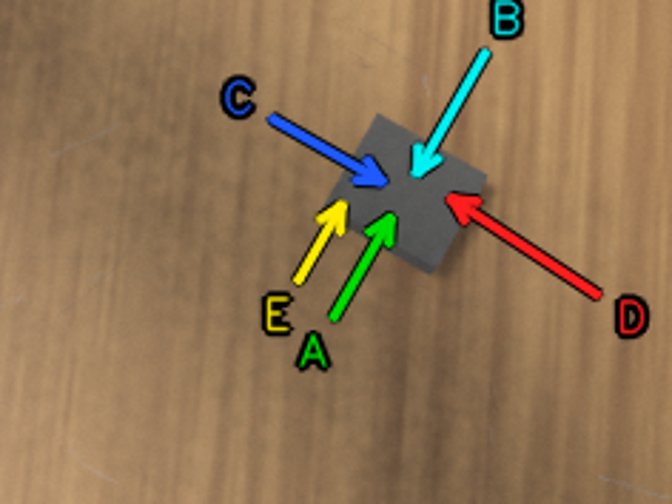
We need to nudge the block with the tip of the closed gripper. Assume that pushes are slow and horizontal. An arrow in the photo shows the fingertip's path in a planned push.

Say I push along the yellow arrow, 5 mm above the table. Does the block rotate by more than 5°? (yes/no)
yes
